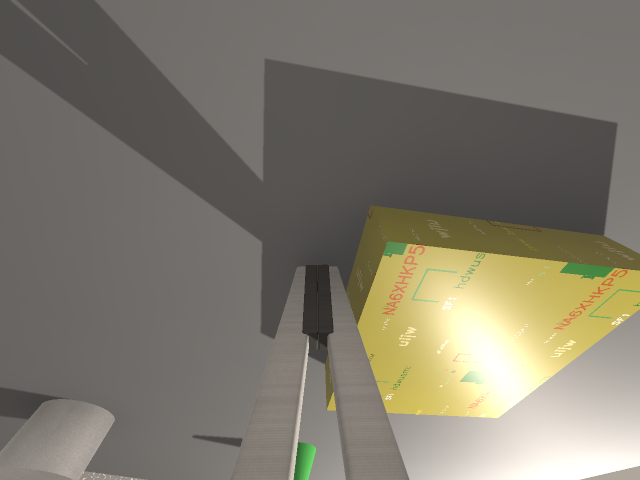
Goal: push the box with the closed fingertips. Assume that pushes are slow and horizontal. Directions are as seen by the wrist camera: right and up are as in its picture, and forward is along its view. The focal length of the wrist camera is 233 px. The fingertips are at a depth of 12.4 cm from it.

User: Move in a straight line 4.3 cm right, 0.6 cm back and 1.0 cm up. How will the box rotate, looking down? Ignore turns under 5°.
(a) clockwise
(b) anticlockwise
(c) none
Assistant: a

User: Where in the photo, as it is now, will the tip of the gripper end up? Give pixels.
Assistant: (401, 255)

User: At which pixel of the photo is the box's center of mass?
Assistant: (447, 334)

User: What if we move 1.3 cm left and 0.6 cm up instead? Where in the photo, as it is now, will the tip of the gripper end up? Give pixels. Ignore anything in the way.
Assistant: (292, 262)

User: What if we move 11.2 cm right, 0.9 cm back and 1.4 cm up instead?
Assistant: (543, 247)

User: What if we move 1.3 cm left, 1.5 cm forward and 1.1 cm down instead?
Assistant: (295, 288)
